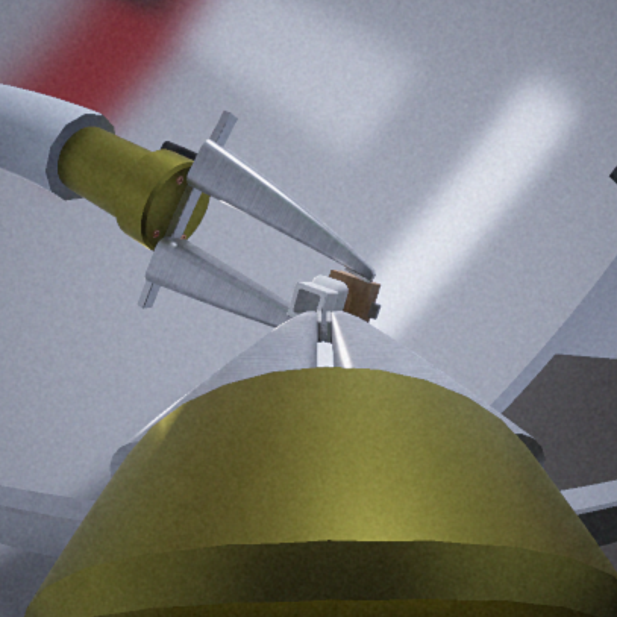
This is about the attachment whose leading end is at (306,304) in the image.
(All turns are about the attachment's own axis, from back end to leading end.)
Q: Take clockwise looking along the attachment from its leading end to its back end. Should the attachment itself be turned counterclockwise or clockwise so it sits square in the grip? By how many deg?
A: clockwise, 10°
